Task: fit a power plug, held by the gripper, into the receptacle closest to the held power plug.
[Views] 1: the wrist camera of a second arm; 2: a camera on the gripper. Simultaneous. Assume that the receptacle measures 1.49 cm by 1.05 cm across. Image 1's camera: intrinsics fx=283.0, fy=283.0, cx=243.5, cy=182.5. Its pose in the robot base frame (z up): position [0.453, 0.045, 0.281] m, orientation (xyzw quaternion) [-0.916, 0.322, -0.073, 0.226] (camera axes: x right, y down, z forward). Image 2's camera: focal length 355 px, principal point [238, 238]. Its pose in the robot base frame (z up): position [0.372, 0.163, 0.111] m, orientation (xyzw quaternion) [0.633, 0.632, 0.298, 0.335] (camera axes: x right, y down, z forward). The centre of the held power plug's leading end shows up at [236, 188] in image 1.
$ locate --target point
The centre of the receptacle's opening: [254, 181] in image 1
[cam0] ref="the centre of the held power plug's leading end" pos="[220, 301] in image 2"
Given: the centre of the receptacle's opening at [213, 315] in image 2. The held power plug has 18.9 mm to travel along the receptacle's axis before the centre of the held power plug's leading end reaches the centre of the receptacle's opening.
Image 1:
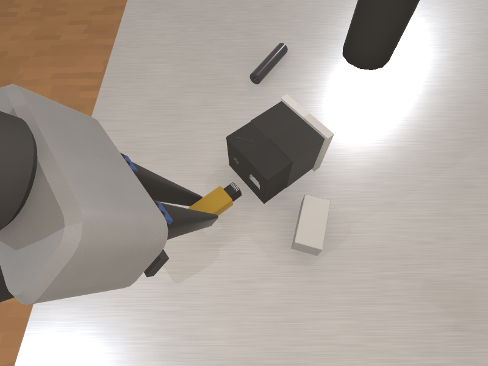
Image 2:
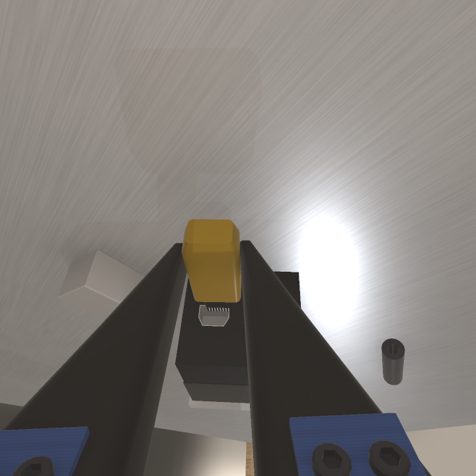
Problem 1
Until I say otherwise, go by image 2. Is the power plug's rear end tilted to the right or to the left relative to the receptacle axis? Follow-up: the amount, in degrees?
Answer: 0 degrees
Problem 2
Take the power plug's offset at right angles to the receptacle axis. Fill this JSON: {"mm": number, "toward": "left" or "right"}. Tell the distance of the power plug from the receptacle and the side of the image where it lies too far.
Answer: {"mm": 4, "toward": "right"}
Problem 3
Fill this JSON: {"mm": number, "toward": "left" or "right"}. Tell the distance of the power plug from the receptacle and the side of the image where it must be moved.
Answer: {"mm": 4, "toward": "left"}
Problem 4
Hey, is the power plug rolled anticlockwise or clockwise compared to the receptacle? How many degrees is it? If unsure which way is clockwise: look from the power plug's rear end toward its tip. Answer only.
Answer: anticlockwise, 1 degree
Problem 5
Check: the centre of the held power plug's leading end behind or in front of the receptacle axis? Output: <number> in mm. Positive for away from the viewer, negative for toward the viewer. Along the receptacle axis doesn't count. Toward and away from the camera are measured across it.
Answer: -2
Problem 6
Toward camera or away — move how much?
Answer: 2 mm away from the camera.
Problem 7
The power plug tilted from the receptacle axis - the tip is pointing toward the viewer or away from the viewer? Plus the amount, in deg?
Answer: 0 degrees
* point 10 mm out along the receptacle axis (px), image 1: [246, 186]
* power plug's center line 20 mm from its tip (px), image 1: [220, 199]
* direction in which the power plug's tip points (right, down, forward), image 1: [0.78, -0.56, 0.28]
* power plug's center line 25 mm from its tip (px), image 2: [215, 274]
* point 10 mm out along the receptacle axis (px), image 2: [212, 306]
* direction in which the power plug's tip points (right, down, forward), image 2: [0.03, 0.60, 0.80]
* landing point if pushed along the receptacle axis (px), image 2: [222, 318]
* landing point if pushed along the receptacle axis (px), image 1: [252, 177]
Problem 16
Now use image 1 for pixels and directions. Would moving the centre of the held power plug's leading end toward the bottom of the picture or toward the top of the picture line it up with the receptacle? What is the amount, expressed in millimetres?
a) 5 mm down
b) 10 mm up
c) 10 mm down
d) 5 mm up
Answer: a
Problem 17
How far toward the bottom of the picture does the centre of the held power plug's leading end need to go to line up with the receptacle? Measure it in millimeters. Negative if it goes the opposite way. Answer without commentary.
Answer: 5
